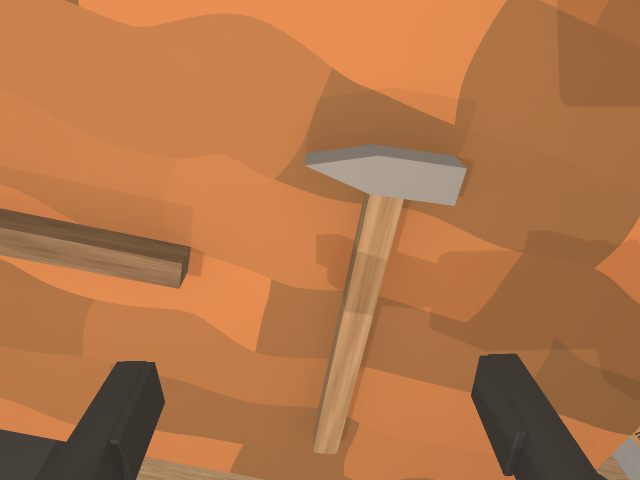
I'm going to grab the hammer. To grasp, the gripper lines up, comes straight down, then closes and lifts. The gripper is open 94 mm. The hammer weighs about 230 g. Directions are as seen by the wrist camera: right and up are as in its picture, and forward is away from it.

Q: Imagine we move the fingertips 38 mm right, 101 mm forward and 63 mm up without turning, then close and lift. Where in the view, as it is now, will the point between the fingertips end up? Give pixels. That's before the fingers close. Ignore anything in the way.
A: (390, 200)

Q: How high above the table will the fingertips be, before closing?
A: 8 mm

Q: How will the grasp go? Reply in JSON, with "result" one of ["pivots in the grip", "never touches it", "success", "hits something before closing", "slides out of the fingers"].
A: {"result": "success"}

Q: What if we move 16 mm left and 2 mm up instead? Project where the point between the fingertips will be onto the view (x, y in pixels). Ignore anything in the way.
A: (266, 373)

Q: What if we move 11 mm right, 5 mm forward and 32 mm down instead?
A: (353, 476)

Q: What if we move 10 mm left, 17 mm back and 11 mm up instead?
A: (277, 358)

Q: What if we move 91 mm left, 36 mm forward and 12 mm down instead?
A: (81, 377)

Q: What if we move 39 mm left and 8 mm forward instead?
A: (195, 370)

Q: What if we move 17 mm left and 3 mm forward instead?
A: (261, 375)

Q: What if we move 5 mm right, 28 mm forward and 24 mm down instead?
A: (330, 418)

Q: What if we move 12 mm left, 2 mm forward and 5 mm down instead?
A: (279, 394)
